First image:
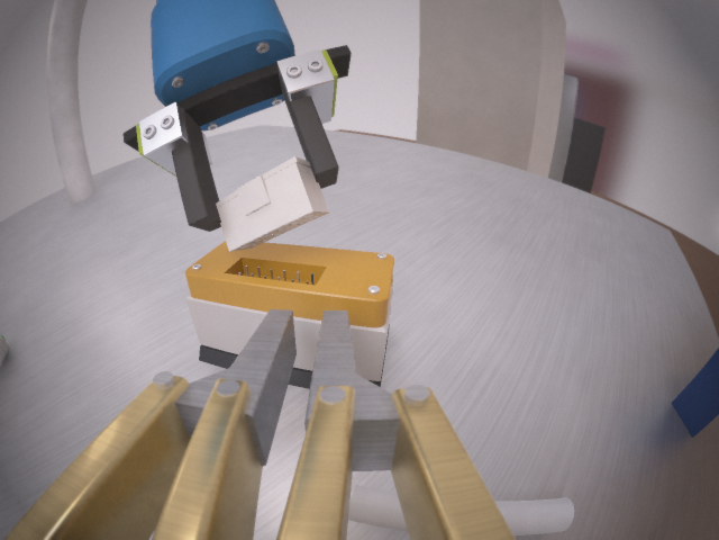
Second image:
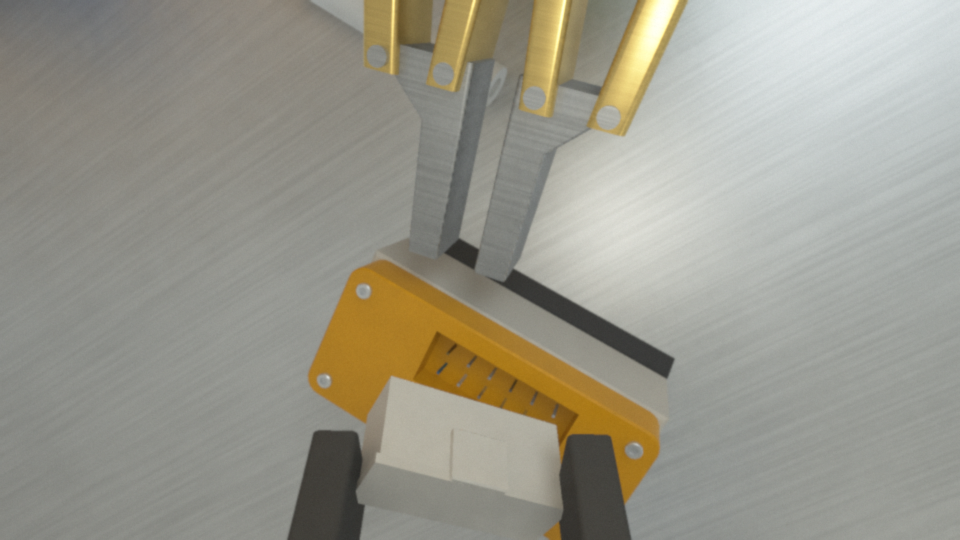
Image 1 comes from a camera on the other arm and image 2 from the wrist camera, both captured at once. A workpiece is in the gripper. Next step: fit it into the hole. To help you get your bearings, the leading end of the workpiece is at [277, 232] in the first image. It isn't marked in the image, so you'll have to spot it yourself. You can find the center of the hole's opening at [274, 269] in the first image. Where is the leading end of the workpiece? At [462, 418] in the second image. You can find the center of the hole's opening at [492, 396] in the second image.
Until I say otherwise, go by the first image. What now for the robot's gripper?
Swing the workpiece's back end 14 degrees to the right and 29 degrees nearer to the camera, pivoting on its leading end. Roll it 4 degrees anticlockwise, as seen from its back end. Shift the workpiece 2.7 mm to the left and 1.3 mm further from the camera. Then guide it straight in.
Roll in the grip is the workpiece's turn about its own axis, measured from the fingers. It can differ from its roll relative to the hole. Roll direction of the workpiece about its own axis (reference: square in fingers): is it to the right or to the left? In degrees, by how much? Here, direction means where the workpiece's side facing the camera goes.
Left, 24 degrees
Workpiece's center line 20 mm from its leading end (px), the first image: [261, 184]
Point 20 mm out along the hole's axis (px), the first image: [269, 222]
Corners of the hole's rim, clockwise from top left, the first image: [223, 273], [241, 257], [326, 266], [315, 285]
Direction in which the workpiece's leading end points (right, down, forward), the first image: [0.34, 0.94, 0.03]
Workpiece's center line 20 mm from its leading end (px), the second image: [461, 504]
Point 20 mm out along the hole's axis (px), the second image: [469, 434]
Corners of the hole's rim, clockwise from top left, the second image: [436, 330], [579, 414], [549, 462], [412, 379]
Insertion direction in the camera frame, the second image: [0.27, -0.20, 0.94]
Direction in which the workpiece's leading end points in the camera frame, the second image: [0.00, -0.65, 0.76]
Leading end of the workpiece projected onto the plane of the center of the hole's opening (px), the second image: [482, 390]
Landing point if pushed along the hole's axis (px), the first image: [281, 270]
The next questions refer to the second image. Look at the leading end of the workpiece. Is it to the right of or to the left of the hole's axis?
Left
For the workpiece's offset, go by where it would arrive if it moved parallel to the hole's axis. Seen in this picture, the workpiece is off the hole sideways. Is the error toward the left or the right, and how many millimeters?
Toward the left, 2.7 mm
